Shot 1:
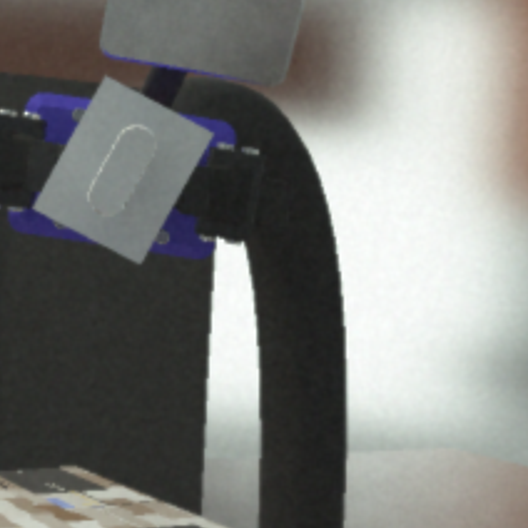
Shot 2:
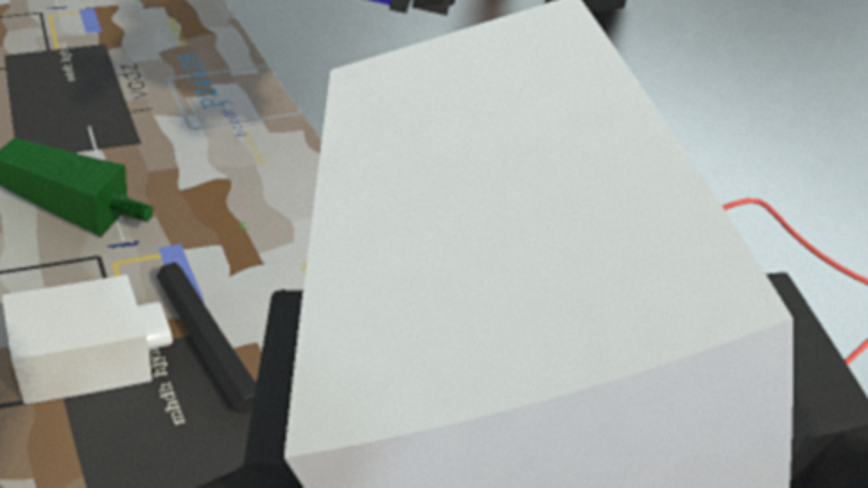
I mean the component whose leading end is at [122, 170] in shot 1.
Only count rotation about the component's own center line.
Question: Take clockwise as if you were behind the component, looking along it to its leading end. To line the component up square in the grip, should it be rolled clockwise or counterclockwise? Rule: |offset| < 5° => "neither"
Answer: Clockwise
